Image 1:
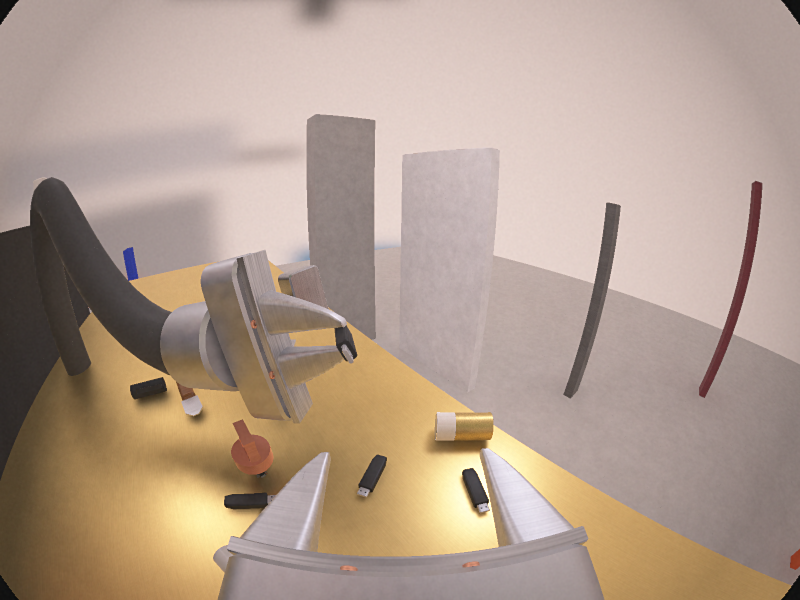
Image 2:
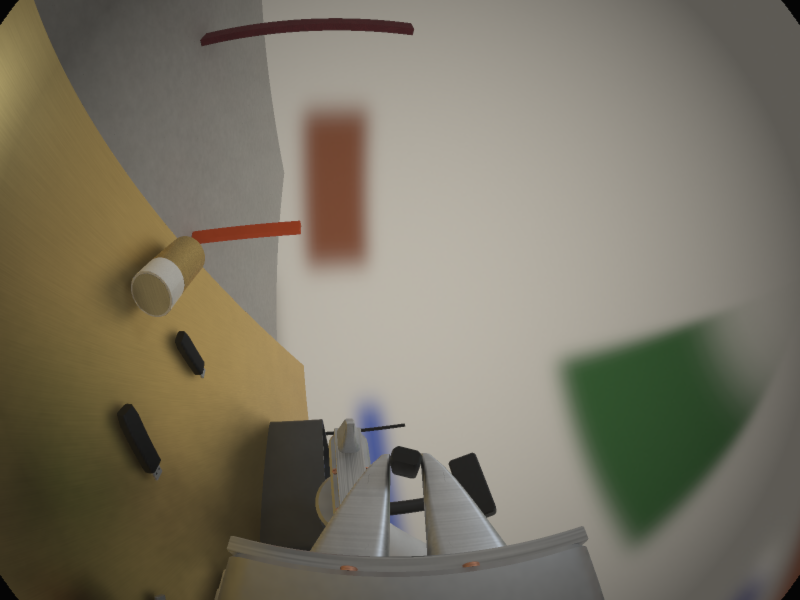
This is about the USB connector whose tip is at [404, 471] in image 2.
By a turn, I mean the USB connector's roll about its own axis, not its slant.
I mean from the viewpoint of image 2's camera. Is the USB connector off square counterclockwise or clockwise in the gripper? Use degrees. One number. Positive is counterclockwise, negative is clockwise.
-16
